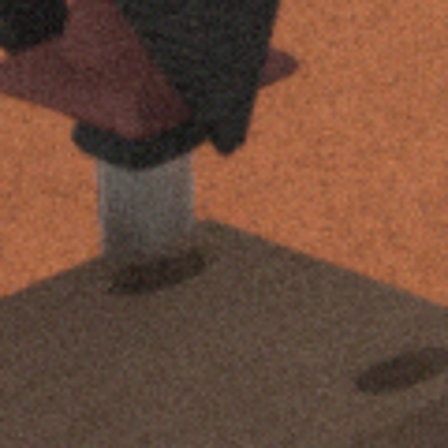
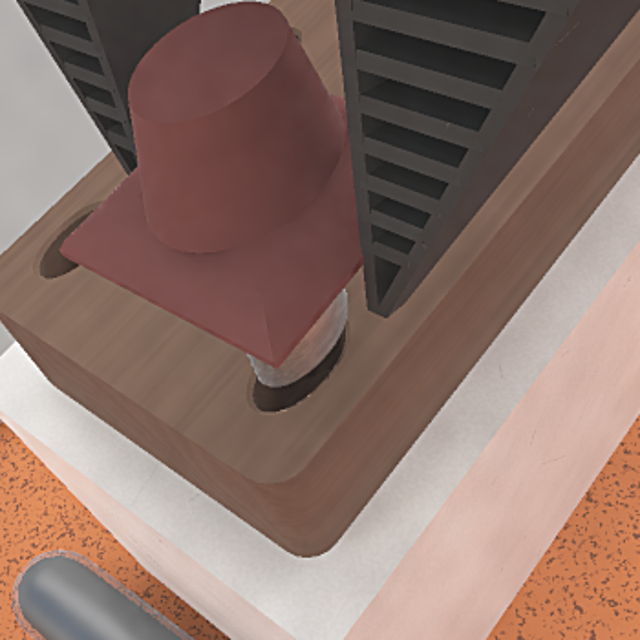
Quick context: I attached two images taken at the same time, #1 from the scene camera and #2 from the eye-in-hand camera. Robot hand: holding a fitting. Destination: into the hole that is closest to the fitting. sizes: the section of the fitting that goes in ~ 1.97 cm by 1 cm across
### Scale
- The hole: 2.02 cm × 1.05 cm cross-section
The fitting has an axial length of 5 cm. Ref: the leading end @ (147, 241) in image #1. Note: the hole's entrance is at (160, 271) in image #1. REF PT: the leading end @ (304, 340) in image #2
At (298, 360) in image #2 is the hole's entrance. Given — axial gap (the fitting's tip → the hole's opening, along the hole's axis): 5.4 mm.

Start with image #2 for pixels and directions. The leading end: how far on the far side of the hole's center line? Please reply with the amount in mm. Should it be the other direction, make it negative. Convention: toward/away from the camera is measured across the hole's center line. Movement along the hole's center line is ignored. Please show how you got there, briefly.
Image #2: leading end at (304, 340), hole at (298, 360)
Image #1: leading end at (147, 241), hole at (160, 271)
Let g be the gap along the axis, d the offset away from image #2's camera, and s the offset to the right in image #2
s ≈ 1.8 mm
In image #2 it looks 2.7 mm out along the axis: 0.59 g + 0.81 d - 0.01 s = 2.7
In image #1 it looks 5.0 mm out along the axis: 0.91 g - 0.42 d - 0.04 s = 5.0
Solving: g = 5.3 mm, d = -0.5 mm
Answer: -0.5
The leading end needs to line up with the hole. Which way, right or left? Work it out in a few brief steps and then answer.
Leading end at (304, 340), hole at (298, 360)
Gap along the axis ≈ 5.4 mm
Pushed straight in, it lands at (310, 359)
Its miss has a component of 11.5 px right
Scale that way ≈ 6.35 px/mm
Offset = 11.5 / 6.35 = 1.8 mm
Answer: Left
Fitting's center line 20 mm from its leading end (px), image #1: (142, 128)
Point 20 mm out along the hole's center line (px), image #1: (154, 159)
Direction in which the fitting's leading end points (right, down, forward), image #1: [0.01, 0.93, 0.38]
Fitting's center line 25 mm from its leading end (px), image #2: (265, 226)
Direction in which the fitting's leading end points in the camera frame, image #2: [0.24, 0.52, 0.82]
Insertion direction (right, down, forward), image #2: [0.23, 0.52, 0.82]
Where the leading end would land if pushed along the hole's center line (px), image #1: (149, 270)
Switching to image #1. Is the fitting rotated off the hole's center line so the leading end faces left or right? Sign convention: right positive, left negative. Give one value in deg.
-1
